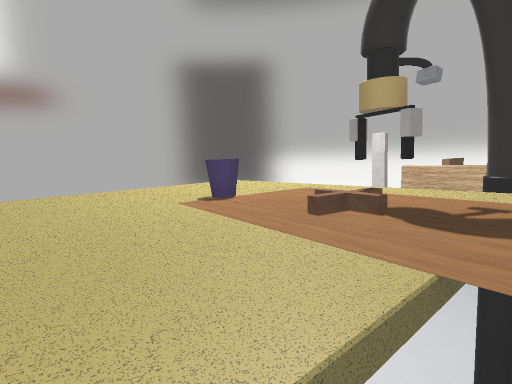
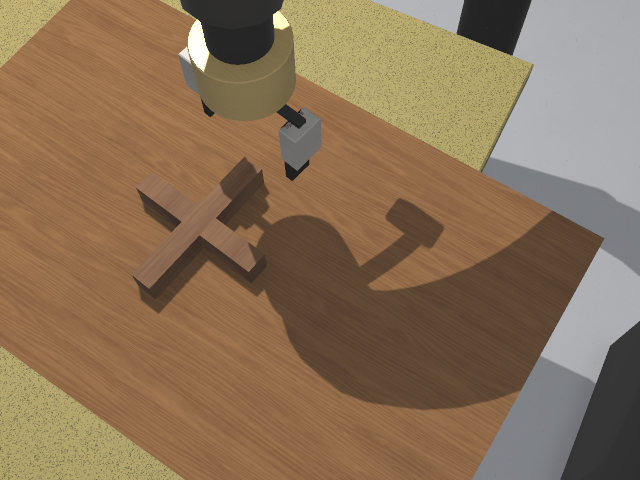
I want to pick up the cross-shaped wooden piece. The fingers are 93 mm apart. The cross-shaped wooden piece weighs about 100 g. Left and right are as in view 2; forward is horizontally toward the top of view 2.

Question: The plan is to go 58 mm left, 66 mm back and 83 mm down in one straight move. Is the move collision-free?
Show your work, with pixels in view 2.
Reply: Path of the gripper's tip: [256, 139] to [200, 245]
Height above the table: 80 mm to -4 mm
After 76 mm, a finger hits the cross-shaped wooden piece at [253, 248].
Answer: No
